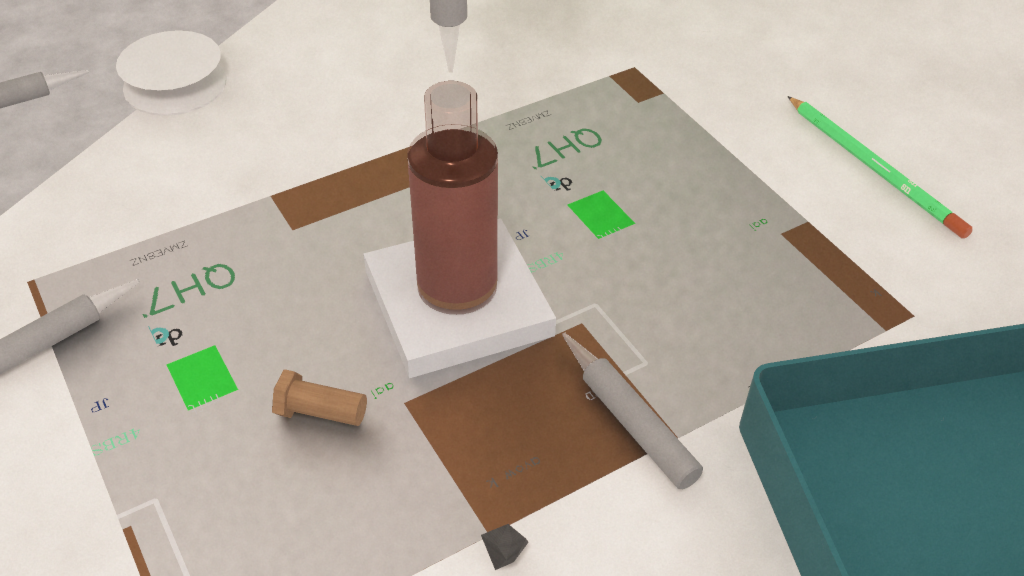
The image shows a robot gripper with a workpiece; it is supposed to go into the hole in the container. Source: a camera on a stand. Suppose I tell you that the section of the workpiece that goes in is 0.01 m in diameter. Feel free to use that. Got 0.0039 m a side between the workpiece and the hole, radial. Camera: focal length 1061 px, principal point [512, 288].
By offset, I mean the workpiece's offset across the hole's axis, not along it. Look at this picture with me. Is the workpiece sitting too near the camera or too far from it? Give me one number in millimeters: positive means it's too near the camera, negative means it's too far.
-1 mm

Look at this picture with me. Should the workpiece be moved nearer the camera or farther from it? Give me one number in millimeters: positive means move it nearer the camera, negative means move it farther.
+1 mm

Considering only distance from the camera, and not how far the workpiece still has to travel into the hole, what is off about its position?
It is too far from the camera
